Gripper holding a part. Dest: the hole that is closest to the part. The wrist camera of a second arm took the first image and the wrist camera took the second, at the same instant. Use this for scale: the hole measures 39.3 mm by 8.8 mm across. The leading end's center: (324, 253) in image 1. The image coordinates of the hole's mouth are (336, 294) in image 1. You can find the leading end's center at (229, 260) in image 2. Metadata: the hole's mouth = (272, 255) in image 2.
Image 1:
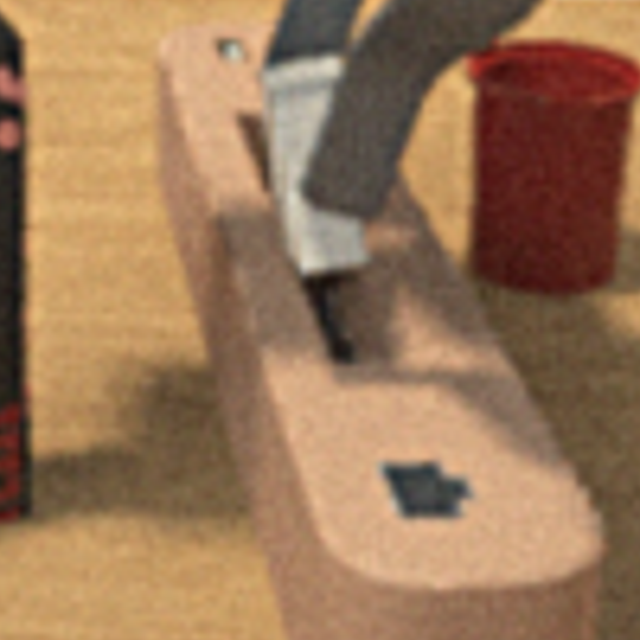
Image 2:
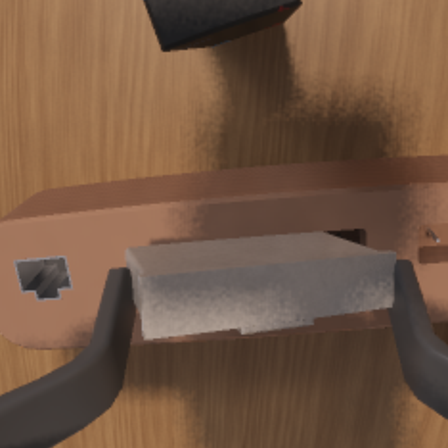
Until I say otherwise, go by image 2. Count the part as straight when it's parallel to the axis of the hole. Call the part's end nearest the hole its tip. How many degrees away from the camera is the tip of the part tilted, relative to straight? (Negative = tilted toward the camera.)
11°
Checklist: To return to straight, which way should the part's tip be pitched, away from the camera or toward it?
The tip should be pitched 11° toward the camera.
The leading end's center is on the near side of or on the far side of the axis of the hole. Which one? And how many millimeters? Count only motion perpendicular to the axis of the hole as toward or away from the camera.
near side, 2.3 mm
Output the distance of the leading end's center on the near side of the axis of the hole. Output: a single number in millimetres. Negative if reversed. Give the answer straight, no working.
+2.3
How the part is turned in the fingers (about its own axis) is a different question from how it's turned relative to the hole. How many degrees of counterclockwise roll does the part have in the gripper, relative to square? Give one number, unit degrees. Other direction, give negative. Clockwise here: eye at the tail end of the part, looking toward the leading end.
0
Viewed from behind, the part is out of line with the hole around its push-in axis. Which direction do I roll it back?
Counterclockwise
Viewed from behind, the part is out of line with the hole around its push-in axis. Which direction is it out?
Clockwise
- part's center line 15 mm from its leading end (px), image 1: (305, 141)
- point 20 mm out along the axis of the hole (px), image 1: (341, 160)
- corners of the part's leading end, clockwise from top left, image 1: (285, 245), (344, 236), (369, 262), (301, 273)
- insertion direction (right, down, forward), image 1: [-0.01, 0.95, 0.31]
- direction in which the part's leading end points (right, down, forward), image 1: [0.16, 0.99, -0.03]
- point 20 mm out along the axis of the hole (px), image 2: (273, 297)
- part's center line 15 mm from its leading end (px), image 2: (256, 278)
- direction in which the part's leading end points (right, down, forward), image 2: [-0.33, -0.22, 0.92]
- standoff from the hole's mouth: 10.0 mm
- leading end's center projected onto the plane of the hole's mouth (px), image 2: (232, 242)
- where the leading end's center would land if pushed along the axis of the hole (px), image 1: (321, 321)
